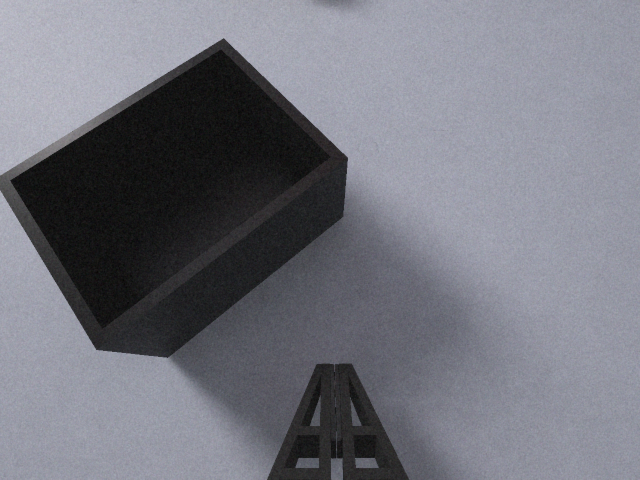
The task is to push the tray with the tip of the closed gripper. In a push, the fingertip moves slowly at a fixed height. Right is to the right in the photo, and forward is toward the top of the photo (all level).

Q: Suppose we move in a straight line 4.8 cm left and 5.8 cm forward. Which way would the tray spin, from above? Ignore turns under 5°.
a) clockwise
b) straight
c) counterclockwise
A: b

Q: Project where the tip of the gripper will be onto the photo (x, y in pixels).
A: (215, 222)

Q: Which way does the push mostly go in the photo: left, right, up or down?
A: up

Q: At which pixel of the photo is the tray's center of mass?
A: (199, 206)

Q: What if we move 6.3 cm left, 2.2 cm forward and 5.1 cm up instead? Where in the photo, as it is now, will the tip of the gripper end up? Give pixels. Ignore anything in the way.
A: (78, 276)

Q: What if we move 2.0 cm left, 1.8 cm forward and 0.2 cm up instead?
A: (279, 319)
